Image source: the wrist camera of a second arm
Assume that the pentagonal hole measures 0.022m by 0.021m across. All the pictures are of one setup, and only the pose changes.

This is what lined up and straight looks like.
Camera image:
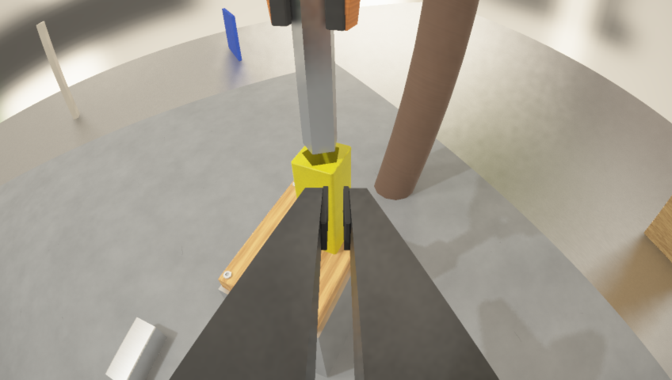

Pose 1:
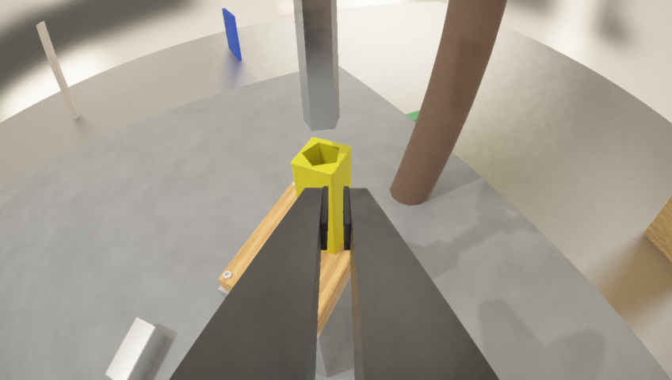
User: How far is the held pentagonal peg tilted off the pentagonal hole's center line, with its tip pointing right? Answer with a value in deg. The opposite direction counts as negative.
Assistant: 0
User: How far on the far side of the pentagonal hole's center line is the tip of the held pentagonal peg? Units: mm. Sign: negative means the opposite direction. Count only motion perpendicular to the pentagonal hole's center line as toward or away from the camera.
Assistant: 2
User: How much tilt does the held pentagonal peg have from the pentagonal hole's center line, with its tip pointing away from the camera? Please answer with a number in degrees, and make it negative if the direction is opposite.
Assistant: 0
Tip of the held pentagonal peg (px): [322, 121]
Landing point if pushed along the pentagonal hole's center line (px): [323, 151]

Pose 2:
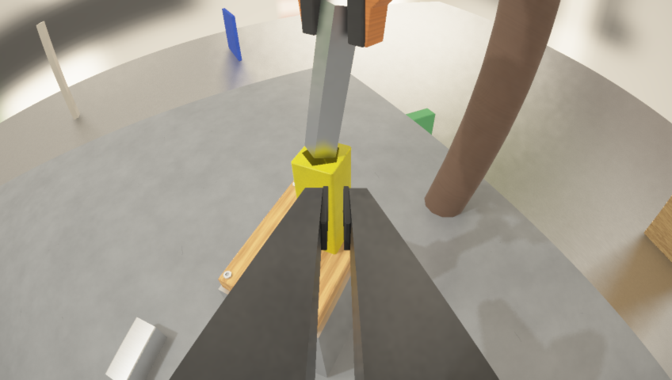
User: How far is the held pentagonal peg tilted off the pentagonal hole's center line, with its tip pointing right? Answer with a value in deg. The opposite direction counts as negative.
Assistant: -9
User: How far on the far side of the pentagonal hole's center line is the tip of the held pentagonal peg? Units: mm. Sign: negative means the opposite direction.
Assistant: 3
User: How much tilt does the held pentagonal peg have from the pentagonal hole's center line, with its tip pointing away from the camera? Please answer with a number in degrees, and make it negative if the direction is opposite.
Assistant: 2
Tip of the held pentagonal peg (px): [322, 148]
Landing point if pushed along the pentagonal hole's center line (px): [322, 150]

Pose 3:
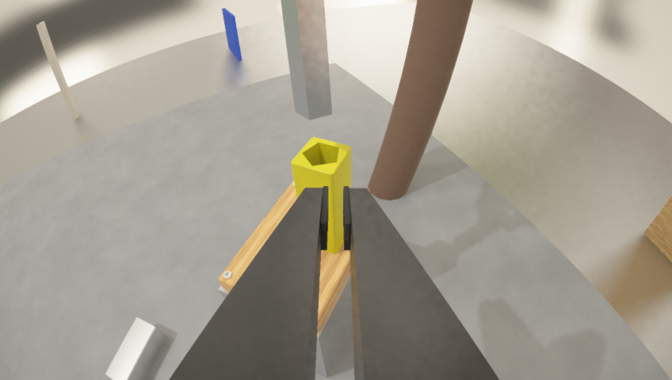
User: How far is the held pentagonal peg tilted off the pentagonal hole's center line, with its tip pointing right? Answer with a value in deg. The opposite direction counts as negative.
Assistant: 2
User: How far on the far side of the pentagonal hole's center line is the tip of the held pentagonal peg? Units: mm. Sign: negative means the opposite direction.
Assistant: 0
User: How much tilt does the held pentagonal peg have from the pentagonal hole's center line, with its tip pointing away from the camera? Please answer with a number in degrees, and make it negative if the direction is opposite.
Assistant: -2
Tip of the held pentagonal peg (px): [315, 110]
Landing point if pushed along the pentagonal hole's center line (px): [318, 154]

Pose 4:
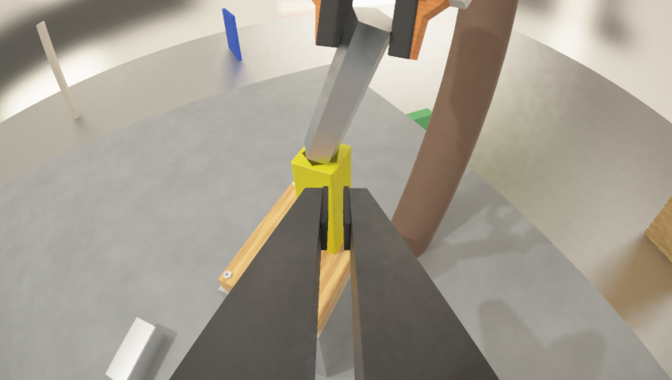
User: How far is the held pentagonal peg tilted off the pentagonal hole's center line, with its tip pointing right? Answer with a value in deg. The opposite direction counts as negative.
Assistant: -17
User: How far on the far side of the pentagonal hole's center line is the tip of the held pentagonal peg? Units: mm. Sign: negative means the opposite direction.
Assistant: -2
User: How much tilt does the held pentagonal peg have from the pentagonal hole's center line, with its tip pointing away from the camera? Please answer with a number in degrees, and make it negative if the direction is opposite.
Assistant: 14
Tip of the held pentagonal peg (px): [319, 150]
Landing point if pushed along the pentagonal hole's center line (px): [320, 156]

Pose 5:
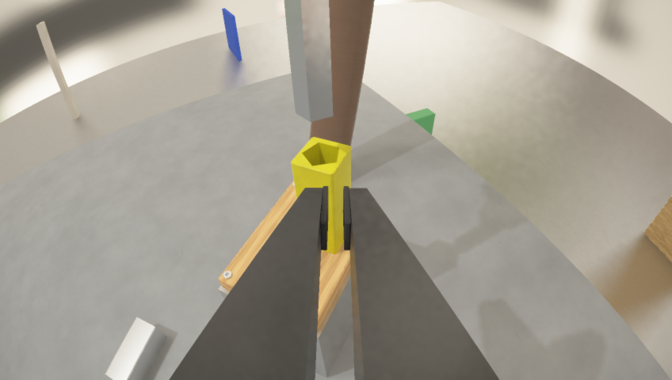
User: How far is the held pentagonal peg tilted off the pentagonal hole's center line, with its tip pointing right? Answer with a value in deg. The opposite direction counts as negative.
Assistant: 0
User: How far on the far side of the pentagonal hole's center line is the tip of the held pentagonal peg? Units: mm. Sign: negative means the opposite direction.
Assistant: -2
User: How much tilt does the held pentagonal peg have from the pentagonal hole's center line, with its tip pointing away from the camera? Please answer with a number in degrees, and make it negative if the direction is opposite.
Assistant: 0
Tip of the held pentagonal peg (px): [315, 111]
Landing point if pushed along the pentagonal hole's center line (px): [318, 156]

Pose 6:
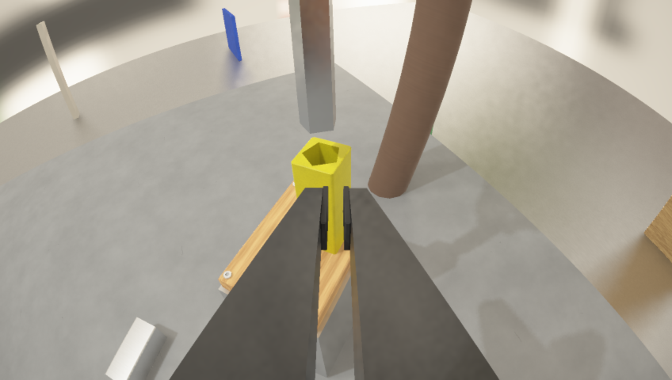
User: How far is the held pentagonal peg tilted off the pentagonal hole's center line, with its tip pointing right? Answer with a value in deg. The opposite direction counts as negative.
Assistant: 0
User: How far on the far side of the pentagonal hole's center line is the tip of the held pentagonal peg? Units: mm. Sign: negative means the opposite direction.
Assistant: -2
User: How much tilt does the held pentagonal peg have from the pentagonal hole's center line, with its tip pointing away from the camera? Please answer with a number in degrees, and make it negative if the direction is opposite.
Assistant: -1
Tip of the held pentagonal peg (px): [319, 123]
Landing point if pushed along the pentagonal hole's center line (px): [321, 156]
